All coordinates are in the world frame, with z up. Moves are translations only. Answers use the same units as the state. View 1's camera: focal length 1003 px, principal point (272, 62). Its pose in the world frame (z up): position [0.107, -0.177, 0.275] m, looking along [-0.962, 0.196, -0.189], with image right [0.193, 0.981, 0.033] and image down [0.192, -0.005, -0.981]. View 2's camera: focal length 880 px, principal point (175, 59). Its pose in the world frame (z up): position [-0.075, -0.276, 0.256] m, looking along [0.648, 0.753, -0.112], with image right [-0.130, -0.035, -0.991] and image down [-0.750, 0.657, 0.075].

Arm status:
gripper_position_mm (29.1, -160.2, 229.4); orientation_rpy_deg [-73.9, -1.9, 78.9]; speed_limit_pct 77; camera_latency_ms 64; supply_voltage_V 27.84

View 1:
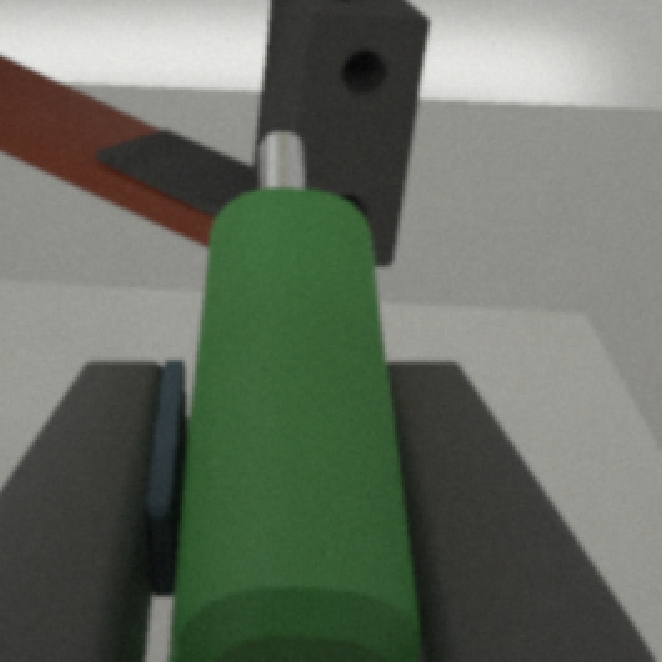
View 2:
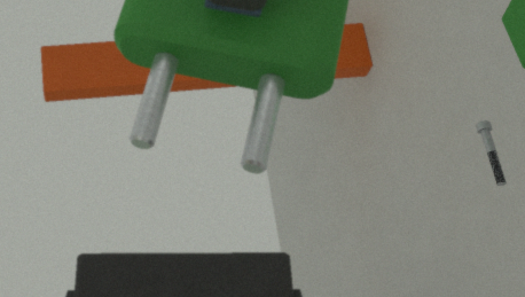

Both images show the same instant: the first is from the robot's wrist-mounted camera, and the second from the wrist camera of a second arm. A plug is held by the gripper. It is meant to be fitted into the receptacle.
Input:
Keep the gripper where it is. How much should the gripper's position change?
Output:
(0.0, 0.0, 0.0)
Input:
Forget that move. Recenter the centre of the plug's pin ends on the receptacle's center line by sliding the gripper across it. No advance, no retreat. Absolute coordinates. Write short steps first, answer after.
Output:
Now at (29.1, -160.2, 229.4)
Move by (0.2, 13.2, 1.6)
x: 29.1 + 0.2 = 29.3
y: -160.2 + 13.2 = -147.0
z: 229.4 + 1.6 = 231.0
Answer: (29.3, -147.0, 231.0)
